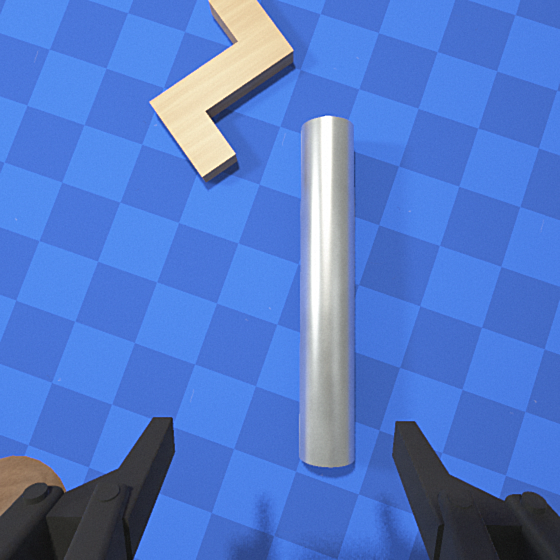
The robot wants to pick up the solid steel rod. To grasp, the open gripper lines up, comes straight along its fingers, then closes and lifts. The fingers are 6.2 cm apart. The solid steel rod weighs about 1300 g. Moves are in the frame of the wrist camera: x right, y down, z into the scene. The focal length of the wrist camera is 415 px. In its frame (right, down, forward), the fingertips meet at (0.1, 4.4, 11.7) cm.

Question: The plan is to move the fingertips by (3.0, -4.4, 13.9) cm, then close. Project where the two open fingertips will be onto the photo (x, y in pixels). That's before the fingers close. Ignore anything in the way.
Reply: (280, 280) and (381, 281)

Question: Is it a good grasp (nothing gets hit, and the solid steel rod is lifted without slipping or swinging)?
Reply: Yes.
